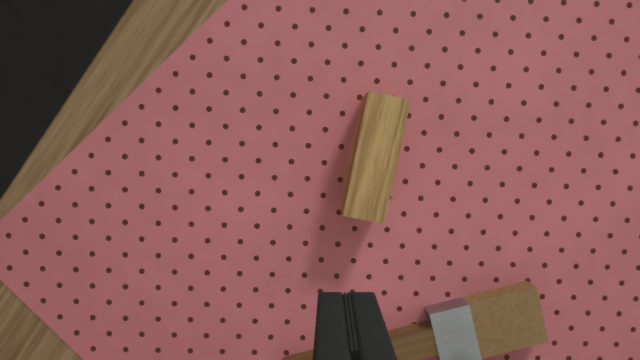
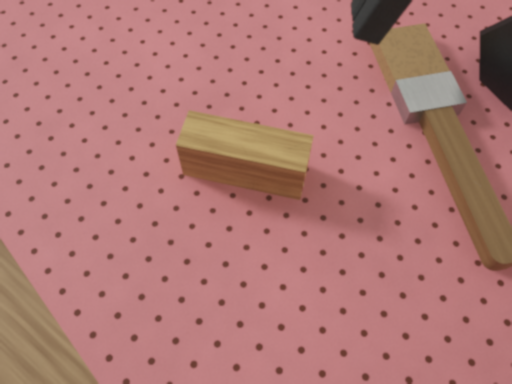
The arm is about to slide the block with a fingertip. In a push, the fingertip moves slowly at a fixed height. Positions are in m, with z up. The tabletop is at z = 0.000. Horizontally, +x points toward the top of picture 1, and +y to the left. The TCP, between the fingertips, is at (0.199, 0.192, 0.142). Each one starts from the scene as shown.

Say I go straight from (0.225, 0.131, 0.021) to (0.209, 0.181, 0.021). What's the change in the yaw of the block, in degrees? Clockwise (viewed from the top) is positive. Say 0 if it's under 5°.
32

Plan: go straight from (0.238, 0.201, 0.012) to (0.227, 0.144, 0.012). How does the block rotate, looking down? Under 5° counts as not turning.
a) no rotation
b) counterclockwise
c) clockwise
b

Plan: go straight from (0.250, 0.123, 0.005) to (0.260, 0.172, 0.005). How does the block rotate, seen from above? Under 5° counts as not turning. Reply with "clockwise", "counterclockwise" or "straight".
counterclockwise

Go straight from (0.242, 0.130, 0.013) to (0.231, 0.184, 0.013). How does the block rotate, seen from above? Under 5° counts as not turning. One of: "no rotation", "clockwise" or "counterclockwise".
clockwise

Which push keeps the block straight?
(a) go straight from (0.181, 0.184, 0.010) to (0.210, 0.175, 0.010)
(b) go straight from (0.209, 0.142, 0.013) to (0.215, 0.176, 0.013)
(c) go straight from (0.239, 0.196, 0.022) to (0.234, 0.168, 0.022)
(a)

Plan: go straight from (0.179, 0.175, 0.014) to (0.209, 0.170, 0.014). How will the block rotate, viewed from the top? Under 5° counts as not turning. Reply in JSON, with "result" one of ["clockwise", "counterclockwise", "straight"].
{"result": "straight"}

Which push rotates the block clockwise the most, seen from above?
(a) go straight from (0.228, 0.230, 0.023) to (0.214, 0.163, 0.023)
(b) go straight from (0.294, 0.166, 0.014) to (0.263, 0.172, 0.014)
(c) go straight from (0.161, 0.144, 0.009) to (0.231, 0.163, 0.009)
(c)
